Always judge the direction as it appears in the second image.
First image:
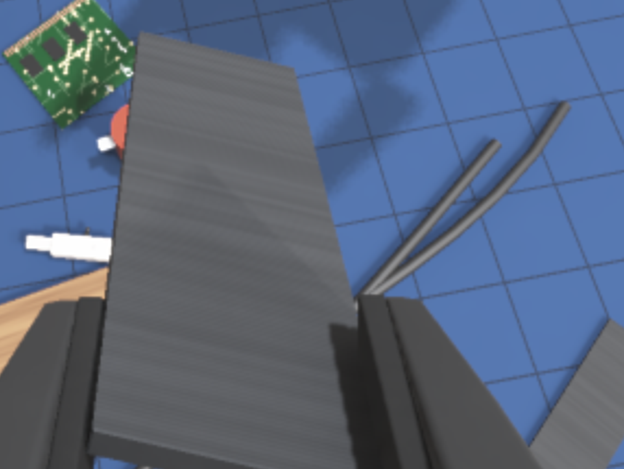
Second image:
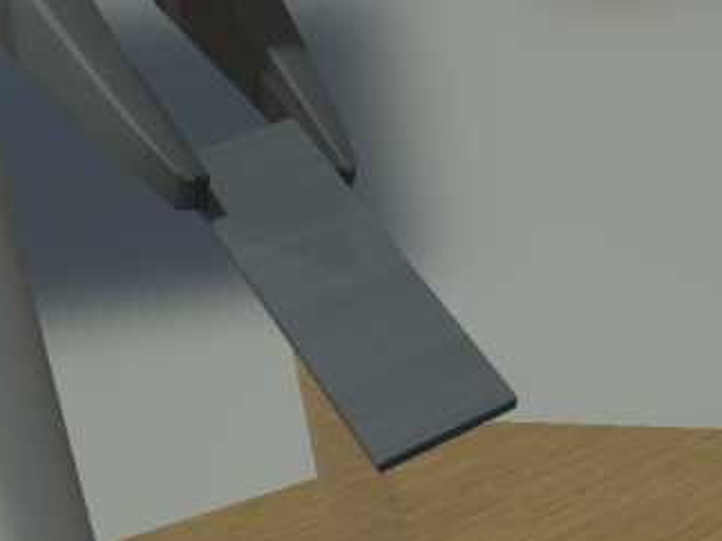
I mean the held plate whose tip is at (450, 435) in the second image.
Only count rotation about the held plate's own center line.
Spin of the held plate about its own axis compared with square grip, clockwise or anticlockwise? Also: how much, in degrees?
Anticlockwise, 17°
